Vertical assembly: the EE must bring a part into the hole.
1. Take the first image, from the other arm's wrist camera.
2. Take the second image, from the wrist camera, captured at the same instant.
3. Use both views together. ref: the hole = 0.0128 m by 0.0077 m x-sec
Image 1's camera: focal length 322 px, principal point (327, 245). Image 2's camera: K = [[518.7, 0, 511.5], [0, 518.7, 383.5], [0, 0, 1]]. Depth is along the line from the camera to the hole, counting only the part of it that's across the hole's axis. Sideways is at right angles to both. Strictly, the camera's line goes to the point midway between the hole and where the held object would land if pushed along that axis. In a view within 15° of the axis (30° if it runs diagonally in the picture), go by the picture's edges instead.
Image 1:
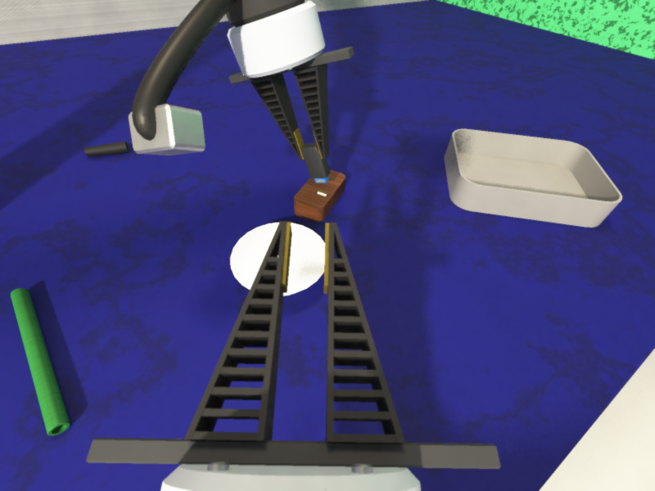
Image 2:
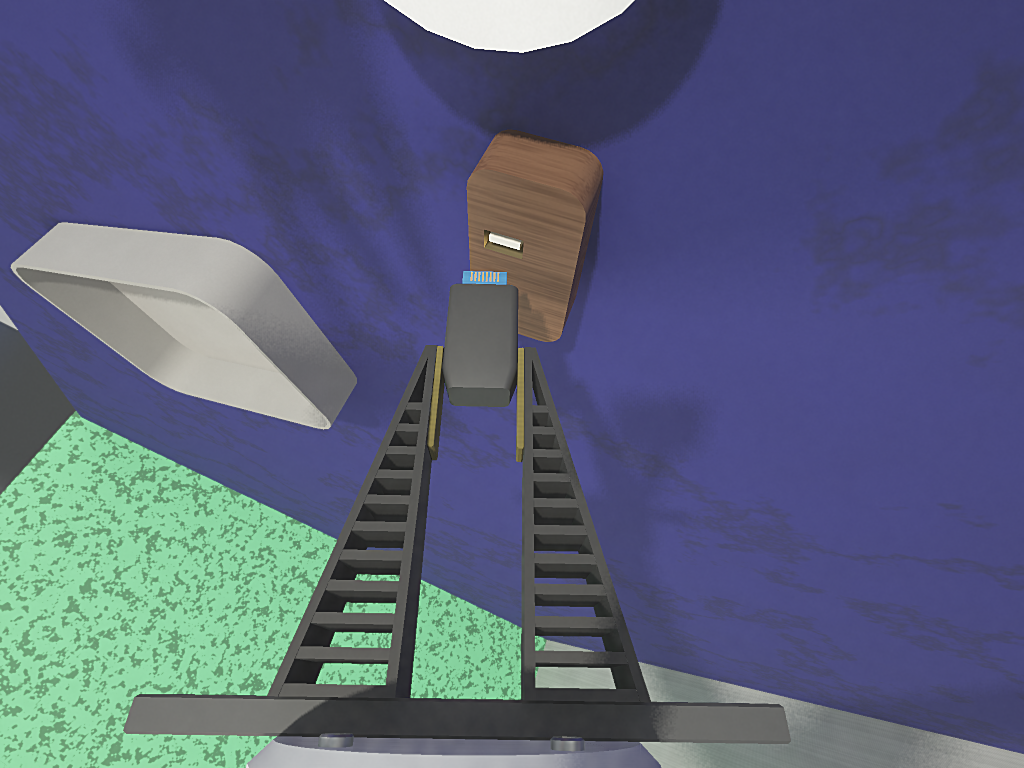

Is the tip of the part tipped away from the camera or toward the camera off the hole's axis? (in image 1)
toward
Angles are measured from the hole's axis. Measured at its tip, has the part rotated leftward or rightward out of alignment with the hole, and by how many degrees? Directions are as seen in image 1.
Rightward, 18°
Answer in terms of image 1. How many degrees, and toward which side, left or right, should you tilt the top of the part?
18 degrees, right
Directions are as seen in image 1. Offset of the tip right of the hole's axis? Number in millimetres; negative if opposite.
-0.1
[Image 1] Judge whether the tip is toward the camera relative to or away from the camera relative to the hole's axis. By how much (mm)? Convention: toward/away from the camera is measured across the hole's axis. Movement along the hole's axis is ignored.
0.0 mm
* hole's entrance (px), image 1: (322, 192)
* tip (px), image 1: (322, 181)
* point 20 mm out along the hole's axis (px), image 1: (322, 177)
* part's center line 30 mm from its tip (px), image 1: (314, 154)
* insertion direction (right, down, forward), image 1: [-0.04, 0.68, 0.73]
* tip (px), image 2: (485, 279)
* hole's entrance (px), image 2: (503, 244)
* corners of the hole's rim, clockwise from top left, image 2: (483, 229), (523, 241), (522, 259), (484, 247)
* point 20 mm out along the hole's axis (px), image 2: (479, 291)
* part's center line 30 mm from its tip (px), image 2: (480, 366)
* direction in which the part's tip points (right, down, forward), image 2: [0.01, -0.86, 0.51]
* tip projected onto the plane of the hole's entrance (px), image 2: (503, 244)
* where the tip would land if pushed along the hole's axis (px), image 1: (322, 192)
